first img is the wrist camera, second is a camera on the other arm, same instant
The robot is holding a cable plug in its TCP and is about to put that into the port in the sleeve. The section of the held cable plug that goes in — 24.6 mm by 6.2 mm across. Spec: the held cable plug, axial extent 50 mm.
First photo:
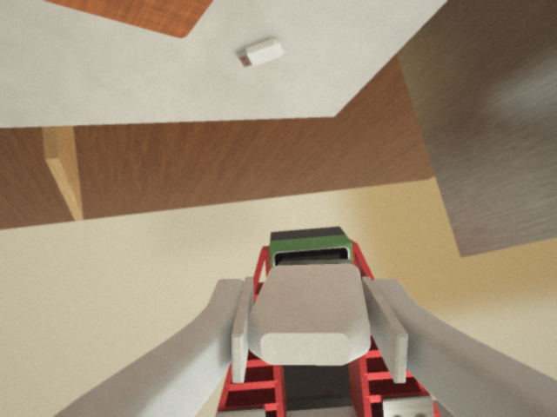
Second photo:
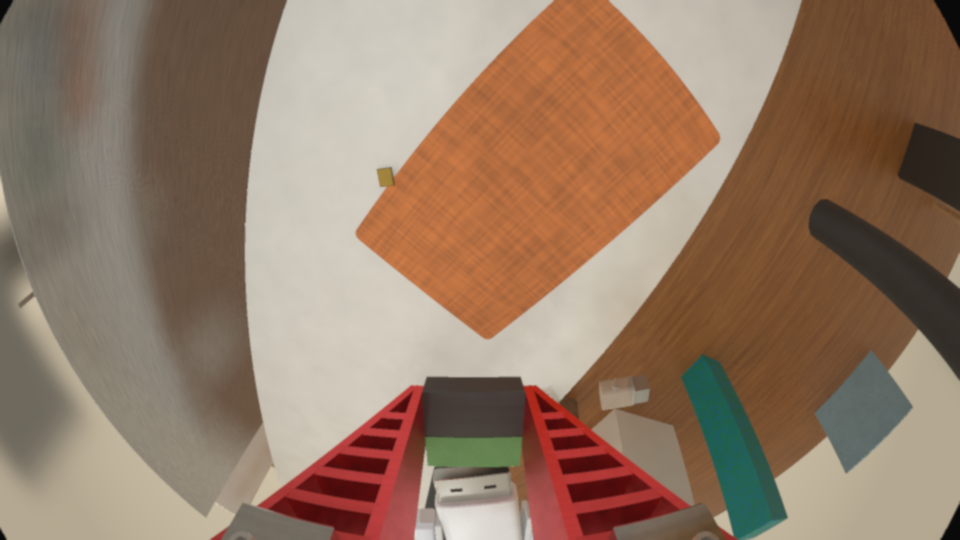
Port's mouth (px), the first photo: [311, 259]
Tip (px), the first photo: [315, 268]
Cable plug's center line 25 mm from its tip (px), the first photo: [311, 299]
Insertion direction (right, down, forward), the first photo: [0.00, -0.16, 0.99]
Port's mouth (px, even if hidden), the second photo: [473, 458]
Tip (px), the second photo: [470, 471]
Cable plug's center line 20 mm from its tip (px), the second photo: [478, 510]
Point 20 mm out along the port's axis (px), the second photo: [473, 499]
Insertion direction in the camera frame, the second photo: [0.00, -0.99, -0.15]
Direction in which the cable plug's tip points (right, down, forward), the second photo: [-0.14, -0.98, -0.13]
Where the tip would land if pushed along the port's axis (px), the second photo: [470, 461]
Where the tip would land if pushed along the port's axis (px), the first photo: [314, 265]
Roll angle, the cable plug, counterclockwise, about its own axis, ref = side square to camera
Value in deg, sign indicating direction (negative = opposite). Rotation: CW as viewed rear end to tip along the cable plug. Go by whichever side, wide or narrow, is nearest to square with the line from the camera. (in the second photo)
7
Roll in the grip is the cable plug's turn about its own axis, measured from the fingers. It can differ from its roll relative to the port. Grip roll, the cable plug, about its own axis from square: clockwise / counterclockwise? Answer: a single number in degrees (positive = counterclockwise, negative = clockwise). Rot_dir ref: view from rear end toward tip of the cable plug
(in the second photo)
4
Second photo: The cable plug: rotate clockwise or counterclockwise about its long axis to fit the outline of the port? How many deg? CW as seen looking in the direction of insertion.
1° counterclockwise
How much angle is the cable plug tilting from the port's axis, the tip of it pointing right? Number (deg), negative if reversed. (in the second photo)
-8
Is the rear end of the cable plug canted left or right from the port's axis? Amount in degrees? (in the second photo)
8° right
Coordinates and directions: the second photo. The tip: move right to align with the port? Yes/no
Yes
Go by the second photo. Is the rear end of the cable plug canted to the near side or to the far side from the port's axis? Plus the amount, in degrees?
1° to the near side
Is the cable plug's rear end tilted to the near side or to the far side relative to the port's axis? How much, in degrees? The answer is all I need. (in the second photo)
1° to the near side
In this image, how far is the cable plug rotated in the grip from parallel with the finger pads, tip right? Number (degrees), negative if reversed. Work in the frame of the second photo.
-8
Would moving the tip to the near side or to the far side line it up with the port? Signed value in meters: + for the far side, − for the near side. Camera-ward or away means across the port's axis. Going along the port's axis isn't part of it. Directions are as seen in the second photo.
0.0019
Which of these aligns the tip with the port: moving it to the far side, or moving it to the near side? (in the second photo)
Far side
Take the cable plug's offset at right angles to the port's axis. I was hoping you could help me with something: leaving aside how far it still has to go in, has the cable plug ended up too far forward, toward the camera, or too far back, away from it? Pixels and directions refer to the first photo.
back
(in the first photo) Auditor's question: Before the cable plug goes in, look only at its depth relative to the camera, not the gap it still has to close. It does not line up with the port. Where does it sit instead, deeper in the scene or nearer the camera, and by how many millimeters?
Deeper in the scene, 2.0 mm
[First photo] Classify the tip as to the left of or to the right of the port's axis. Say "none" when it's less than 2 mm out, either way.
none
